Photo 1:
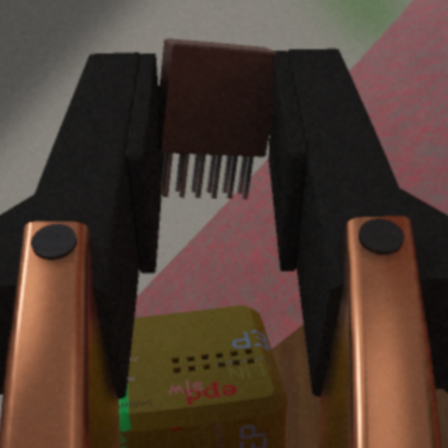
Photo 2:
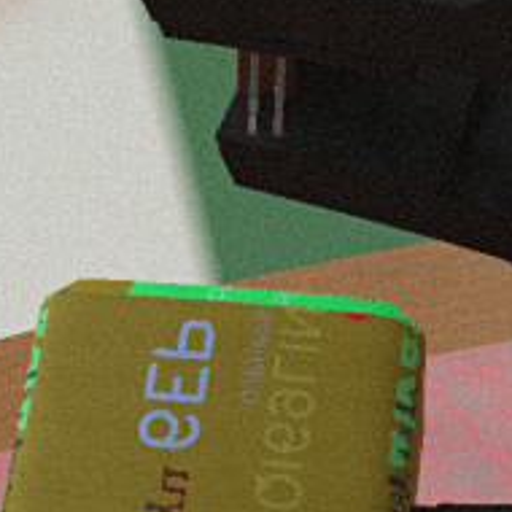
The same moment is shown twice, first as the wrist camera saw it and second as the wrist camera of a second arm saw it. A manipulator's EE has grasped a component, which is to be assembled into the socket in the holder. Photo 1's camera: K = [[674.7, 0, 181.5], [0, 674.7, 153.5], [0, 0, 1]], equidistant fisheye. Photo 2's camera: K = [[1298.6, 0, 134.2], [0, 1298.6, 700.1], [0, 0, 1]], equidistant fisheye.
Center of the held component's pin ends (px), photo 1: (203, 194)
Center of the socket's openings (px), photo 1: (213, 360)
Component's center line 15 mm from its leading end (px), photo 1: (215, 100)
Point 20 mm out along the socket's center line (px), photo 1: (206, 264)
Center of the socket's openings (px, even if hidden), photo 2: (280, 368)
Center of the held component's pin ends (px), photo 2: (266, 88)
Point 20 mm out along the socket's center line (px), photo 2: (307, 171)
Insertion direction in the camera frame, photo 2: [-0.16, 0.98, -0.10]
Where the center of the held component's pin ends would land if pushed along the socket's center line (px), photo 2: (224, 366)
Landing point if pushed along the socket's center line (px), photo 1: (213, 341)

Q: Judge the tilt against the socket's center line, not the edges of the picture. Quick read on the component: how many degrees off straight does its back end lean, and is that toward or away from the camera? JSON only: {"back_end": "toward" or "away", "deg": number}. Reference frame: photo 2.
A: {"back_end": "away", "deg": 12}

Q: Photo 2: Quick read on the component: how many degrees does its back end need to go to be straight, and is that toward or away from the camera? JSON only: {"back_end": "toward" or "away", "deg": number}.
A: {"back_end": "toward", "deg": 12}

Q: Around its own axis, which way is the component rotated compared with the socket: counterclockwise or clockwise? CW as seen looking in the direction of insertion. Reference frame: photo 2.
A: Counterclockwise

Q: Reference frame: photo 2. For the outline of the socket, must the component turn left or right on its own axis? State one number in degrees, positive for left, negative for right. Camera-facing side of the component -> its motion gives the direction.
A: 8

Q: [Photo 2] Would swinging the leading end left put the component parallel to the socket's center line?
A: Yes

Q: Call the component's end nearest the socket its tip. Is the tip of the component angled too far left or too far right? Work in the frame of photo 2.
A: Too far right

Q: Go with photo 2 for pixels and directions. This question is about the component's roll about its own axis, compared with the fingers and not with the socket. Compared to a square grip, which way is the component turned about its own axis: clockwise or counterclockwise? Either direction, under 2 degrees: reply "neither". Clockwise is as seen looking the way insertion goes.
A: Counterclockwise

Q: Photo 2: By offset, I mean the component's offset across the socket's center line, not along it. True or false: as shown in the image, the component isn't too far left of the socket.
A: False

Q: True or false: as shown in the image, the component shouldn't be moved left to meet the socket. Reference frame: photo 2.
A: True

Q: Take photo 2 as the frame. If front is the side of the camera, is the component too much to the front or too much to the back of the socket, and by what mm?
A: Too much to the back, 1.6 mm.

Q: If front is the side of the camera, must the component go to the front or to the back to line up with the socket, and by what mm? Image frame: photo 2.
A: To the front, 1.6 mm.

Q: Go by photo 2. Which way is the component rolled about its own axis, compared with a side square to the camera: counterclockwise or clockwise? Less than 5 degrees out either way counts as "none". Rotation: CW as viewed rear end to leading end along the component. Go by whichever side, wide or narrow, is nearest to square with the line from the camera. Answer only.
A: none

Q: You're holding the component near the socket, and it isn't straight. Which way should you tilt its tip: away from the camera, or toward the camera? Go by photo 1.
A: away

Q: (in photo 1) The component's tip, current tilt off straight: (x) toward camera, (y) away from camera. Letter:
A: x
